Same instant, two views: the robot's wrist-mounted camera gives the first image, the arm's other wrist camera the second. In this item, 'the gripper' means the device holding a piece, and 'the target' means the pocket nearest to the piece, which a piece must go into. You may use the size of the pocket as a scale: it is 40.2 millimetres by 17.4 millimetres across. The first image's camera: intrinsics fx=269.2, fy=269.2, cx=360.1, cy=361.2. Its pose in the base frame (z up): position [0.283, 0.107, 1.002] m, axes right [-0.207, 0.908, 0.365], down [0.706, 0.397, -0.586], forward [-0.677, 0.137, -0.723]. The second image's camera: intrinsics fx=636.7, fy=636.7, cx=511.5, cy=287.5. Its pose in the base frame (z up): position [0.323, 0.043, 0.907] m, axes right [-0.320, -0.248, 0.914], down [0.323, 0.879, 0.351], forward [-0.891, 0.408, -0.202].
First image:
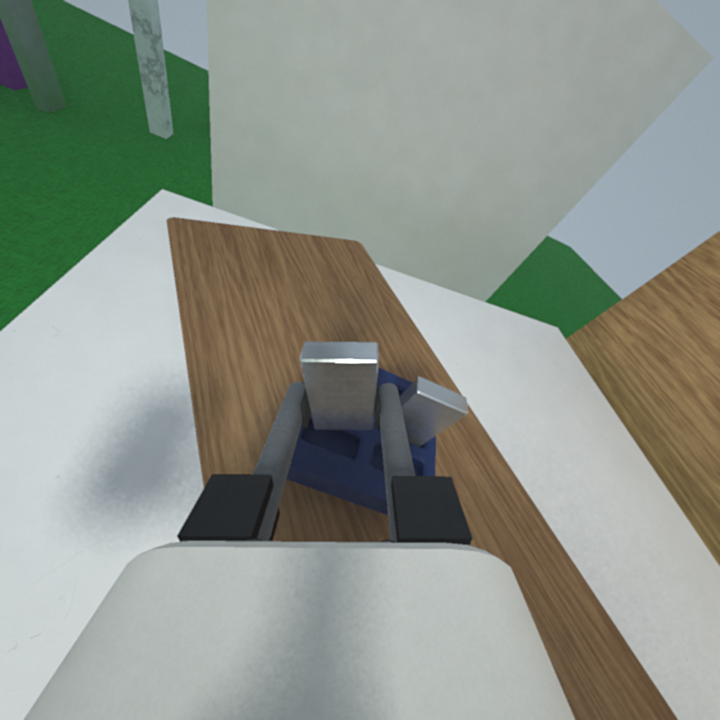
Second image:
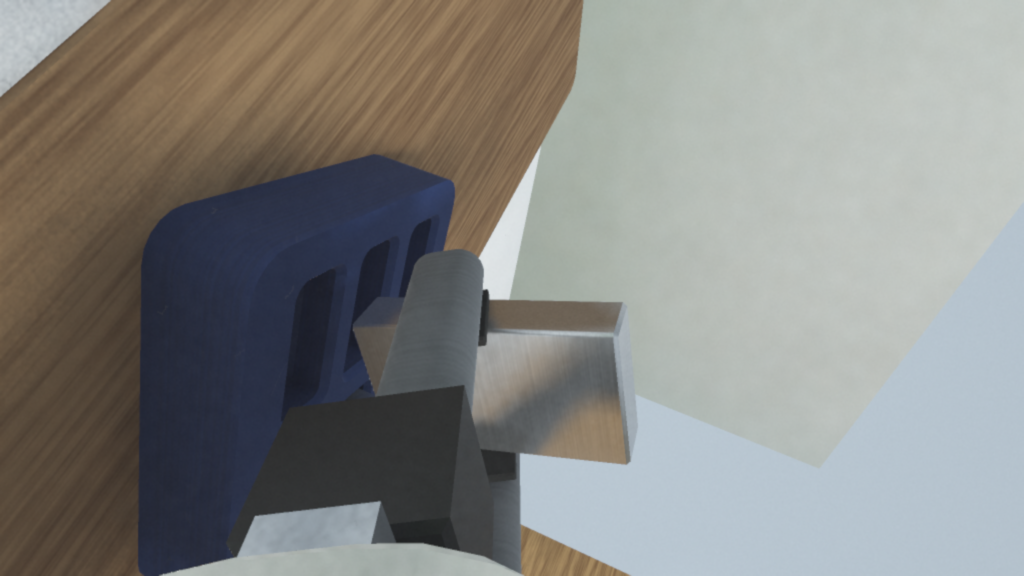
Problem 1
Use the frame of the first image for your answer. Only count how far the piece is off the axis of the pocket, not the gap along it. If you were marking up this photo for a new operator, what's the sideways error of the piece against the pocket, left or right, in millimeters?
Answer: Right, 2.1 mm
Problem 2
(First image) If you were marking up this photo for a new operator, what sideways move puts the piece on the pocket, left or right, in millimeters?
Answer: Left, 2.1 mm
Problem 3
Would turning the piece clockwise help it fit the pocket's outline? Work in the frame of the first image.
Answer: Yes.
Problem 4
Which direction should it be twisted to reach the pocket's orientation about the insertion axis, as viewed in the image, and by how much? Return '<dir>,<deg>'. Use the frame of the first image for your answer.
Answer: clockwise,12
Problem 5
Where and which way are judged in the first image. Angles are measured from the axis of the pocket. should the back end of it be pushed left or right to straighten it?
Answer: right
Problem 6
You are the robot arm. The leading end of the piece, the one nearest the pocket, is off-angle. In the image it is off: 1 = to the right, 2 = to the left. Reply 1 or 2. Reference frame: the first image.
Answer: 1
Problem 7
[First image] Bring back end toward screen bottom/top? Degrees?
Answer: Toward screen bottom, 4°
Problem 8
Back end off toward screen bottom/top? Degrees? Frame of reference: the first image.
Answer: Toward screen top, 4°
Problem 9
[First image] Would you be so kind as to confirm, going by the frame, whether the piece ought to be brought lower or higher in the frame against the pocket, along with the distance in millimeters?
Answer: Lower, 4.5 mm
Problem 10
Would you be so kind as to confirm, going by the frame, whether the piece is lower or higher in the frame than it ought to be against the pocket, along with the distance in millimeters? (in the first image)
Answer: Higher, 4.5 mm
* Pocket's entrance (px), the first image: (332, 437)
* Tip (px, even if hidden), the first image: (344, 420)
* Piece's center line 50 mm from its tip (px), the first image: (340, 369)
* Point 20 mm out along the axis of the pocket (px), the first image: (342, 424)
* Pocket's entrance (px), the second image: (314, 348)
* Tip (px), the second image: (382, 369)
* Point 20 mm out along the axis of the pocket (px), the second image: (382, 378)
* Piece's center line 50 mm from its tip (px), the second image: (571, 382)
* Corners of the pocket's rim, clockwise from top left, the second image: (302, 290), (344, 268), (324, 396), (284, 429)
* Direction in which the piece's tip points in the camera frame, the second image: [-0.94, -0.01, 0.34]
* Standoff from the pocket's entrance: 17.3 mm
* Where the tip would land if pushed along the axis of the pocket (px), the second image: (324, 344)
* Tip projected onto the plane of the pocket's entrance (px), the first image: (336, 431)
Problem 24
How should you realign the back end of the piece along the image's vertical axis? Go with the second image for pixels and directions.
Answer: Tilt it down
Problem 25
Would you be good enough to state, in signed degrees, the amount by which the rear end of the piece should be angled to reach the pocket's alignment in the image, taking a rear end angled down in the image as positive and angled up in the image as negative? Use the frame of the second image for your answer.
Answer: +17°
